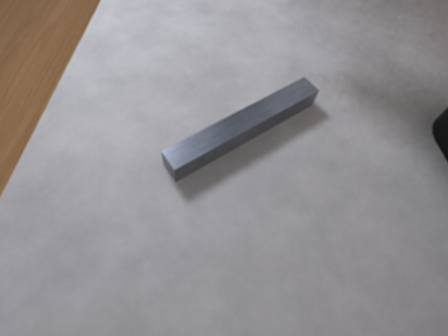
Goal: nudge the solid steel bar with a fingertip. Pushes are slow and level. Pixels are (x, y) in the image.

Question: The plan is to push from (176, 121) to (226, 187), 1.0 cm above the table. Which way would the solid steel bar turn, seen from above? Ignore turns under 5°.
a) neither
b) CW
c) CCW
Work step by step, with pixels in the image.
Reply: In the image, it goes mostly down.
The center of mass is at (244, 125).
The push's line passes left of the center of mass.
Pushing down, left of the center of mass, turns it counterclockwise.
Answer: c
